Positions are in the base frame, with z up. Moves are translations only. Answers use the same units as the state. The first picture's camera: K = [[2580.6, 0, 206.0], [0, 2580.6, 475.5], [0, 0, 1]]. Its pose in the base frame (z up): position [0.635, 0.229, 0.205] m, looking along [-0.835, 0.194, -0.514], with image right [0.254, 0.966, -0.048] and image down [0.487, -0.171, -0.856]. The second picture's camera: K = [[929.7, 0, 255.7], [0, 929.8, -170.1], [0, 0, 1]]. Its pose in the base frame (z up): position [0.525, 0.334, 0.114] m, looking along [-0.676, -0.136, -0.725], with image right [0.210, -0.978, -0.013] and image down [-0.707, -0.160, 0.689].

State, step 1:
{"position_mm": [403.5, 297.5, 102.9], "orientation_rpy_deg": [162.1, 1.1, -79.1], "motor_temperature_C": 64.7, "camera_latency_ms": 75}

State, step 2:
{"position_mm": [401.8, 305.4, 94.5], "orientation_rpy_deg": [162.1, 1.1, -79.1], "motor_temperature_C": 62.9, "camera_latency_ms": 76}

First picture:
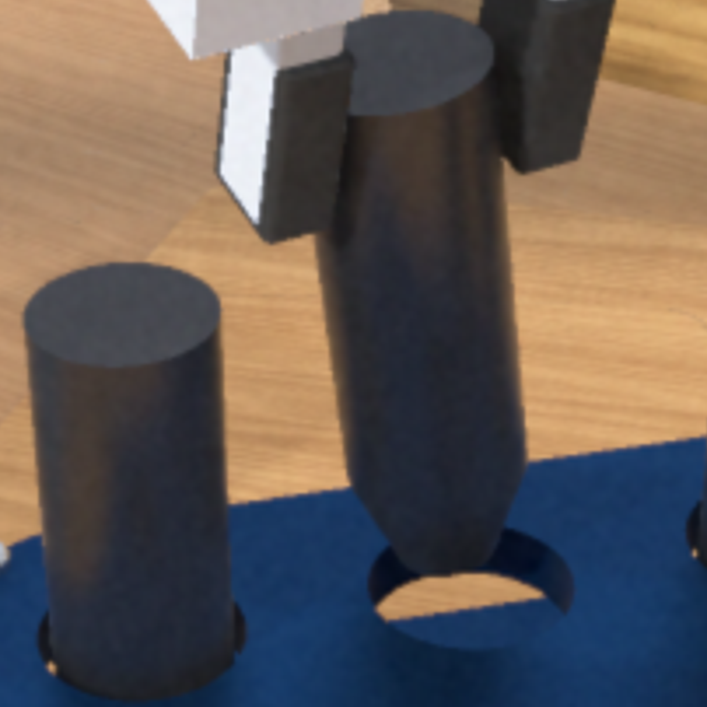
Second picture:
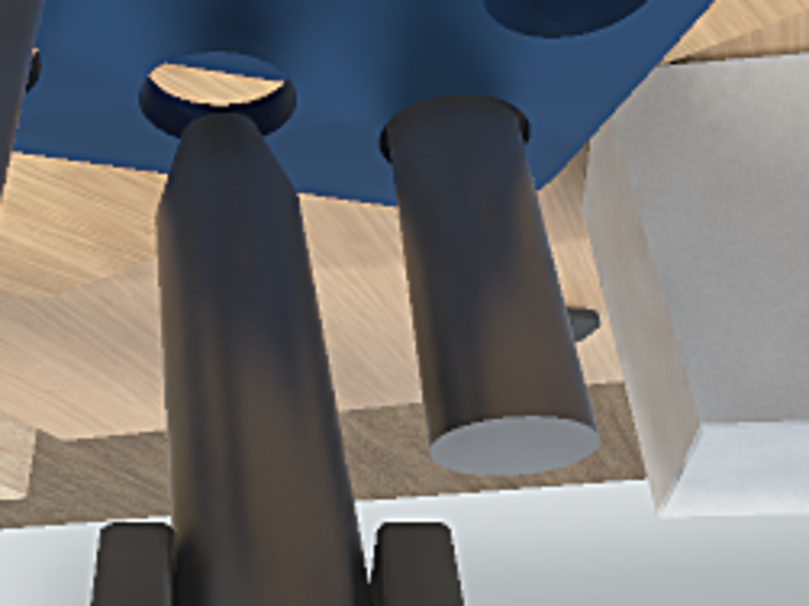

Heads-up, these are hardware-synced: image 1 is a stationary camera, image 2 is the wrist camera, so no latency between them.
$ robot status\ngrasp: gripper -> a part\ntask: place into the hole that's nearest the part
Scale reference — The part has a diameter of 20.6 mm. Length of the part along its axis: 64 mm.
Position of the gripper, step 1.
[403.5, 297.5, 102.9]
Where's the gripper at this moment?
[401.8, 305.4, 94.5]
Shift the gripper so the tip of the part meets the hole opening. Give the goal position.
[406.9, 306.6, 91.9]
